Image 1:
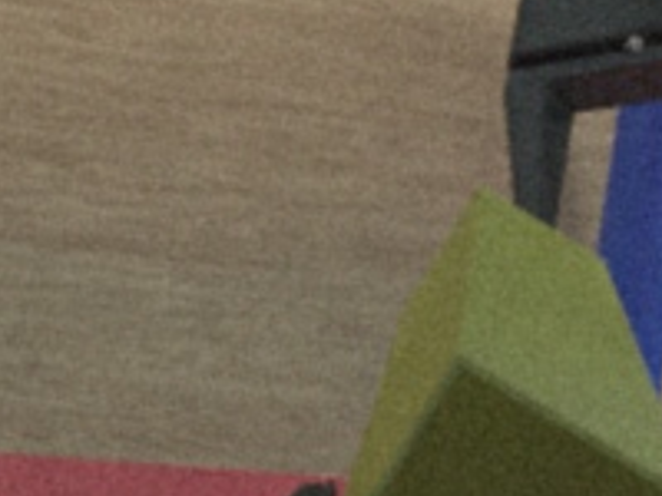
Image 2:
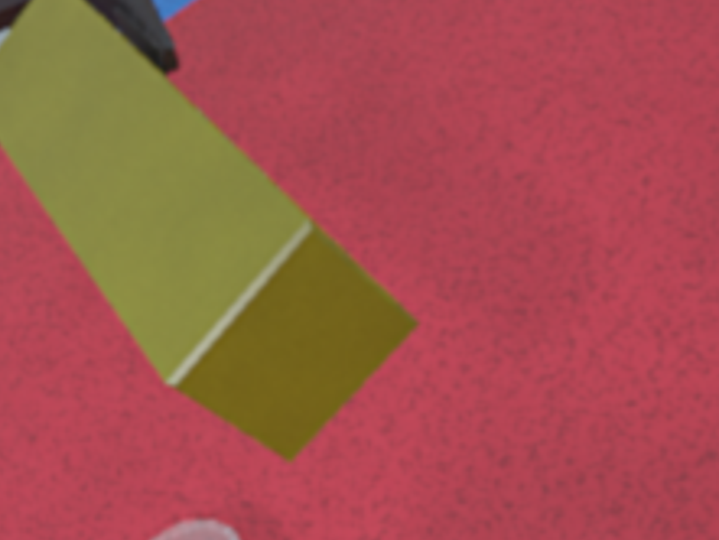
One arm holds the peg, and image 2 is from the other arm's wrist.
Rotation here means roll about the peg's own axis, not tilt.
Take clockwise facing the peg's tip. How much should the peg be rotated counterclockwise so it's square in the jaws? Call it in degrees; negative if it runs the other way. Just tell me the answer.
-31

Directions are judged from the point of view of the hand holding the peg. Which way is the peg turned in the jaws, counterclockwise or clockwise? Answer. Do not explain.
clockwise

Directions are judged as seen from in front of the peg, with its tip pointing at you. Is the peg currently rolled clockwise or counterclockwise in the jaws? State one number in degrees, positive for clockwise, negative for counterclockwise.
-31

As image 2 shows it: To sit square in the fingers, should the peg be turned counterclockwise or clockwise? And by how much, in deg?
31° clockwise
